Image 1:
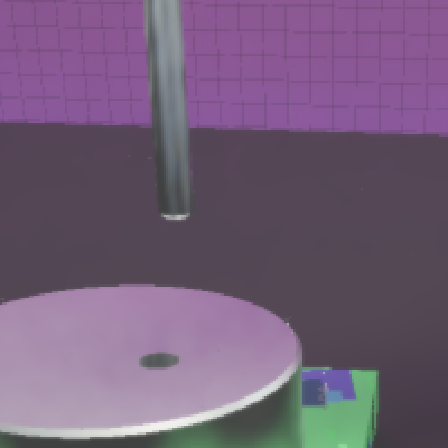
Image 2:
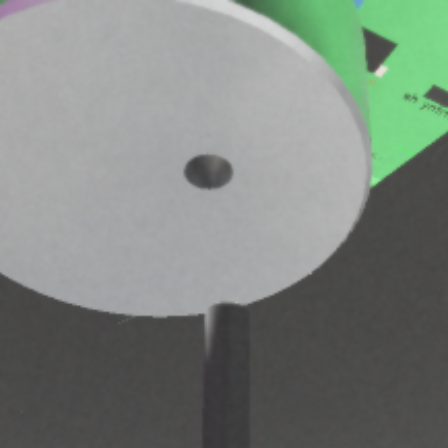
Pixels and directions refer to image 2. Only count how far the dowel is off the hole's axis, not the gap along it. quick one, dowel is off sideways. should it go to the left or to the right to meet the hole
to the left
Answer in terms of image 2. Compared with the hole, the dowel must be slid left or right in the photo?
Left
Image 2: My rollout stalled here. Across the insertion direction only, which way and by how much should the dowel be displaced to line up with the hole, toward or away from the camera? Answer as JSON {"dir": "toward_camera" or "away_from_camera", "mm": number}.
{"dir": "away_from_camera", "mm": 5.2}
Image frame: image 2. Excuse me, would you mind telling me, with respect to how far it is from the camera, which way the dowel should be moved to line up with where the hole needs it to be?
Farther from the camera
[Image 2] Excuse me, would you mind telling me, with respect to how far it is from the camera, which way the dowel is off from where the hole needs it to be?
Too near the camera
